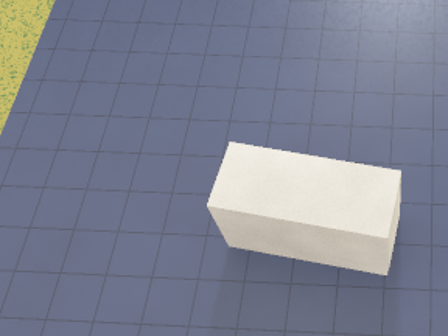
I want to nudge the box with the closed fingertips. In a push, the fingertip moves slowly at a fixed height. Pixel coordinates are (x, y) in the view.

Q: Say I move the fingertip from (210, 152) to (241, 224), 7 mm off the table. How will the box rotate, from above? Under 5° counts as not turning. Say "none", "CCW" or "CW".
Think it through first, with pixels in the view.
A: In the view, it goes mostly down.
The center of mass is at (310, 210). Projected to the push's height, it's at (313, 223).
The push's line passes left of the center of mass.
Pushing down, left of the center of mass, turns it counterclockwise.
Answer: CCW
